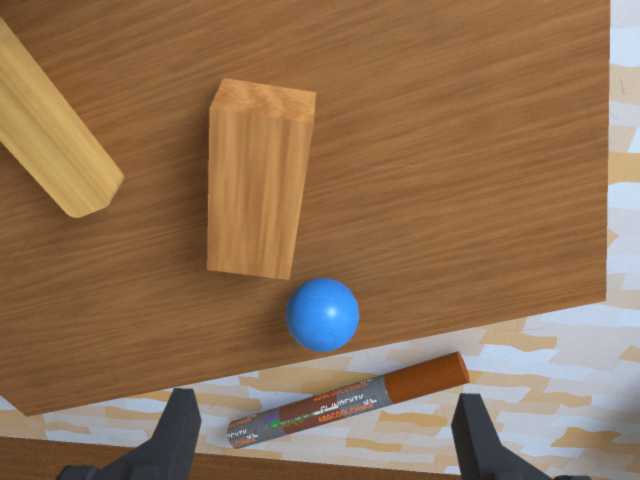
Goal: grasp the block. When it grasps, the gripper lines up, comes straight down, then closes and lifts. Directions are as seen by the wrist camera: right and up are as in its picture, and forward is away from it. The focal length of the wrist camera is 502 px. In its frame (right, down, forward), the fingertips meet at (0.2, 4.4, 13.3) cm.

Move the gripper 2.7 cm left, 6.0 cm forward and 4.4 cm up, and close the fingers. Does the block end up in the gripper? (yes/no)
yes

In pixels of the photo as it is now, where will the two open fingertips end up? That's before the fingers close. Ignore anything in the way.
(165, 239) and (341, 241)

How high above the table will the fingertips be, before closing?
1.7 cm

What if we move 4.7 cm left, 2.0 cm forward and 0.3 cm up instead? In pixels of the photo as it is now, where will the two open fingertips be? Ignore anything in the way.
(59, 375) and (282, 378)

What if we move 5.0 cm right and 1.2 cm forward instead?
(379, 392) and (617, 396)

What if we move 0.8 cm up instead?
(198, 376) and (455, 380)

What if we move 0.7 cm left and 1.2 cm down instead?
(171, 451) and (428, 456)

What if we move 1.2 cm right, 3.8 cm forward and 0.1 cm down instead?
(261, 372) and (461, 376)

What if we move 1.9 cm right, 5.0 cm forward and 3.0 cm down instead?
(282, 441) and (469, 445)

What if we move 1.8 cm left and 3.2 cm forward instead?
(166, 373) and (374, 377)

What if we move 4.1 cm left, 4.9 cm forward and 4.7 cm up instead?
(119, 231) and (305, 233)
